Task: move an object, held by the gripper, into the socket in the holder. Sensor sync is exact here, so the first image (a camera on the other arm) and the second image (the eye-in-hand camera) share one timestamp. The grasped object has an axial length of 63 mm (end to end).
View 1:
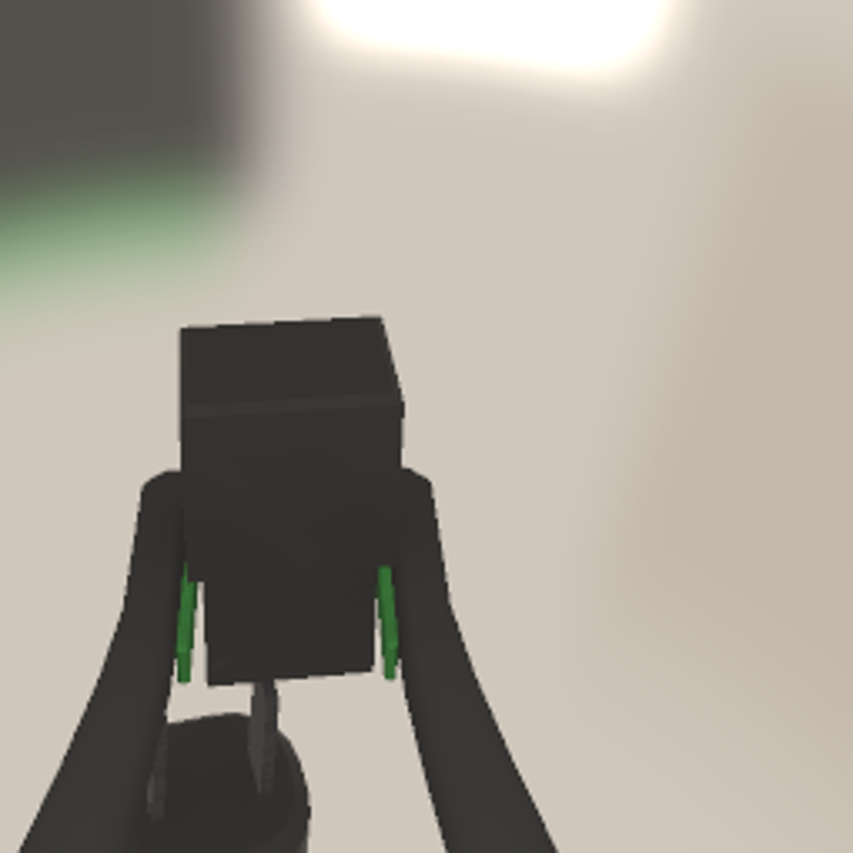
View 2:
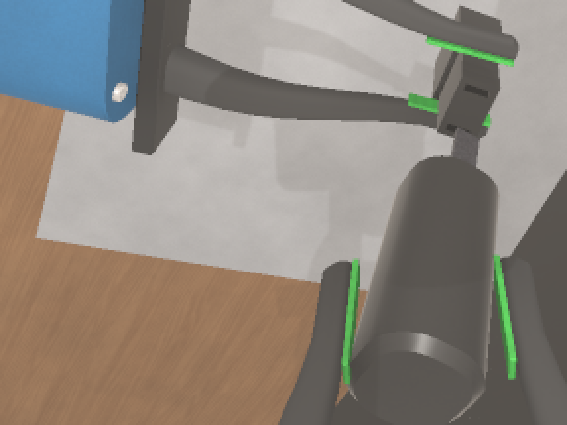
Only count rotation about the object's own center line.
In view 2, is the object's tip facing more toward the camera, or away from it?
Away
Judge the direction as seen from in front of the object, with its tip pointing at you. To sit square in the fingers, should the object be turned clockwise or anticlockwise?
Clockwise
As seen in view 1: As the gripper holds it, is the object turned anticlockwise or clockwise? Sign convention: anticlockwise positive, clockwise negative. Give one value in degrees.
30
